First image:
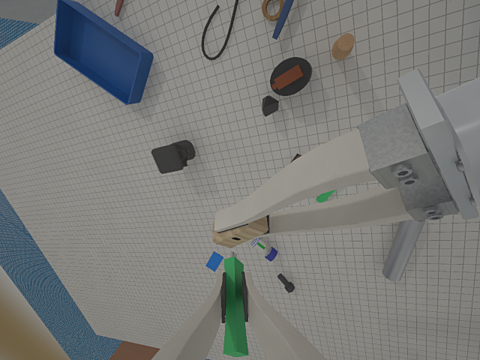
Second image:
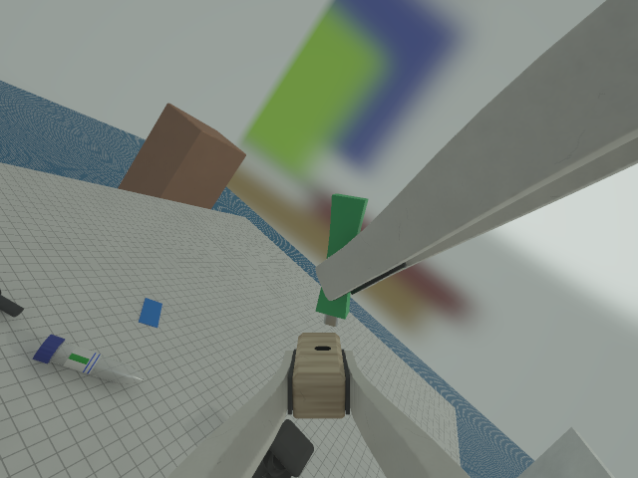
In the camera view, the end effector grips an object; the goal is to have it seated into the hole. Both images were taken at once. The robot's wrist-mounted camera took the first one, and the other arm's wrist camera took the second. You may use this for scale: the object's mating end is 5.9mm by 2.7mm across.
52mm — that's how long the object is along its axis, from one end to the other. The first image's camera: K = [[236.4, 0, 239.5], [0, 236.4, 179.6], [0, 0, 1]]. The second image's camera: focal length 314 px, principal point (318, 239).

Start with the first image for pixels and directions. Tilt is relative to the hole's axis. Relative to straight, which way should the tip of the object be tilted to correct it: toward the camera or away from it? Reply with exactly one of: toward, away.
toward
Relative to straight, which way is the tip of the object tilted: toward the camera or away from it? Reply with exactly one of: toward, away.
away
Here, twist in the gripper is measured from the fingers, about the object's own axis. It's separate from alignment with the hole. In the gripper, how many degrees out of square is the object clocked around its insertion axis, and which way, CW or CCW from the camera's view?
28° CCW
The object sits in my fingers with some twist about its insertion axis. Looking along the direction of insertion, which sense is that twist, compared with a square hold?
Counterclockwise
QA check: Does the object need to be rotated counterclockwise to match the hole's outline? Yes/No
Yes
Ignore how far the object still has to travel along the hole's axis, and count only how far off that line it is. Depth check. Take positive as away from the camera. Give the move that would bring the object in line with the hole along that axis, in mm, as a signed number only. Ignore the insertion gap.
+2.1
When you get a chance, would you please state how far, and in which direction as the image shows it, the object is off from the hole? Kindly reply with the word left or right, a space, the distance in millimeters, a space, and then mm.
left 2.3 mm
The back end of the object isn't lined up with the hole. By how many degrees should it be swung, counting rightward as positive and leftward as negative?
+2°
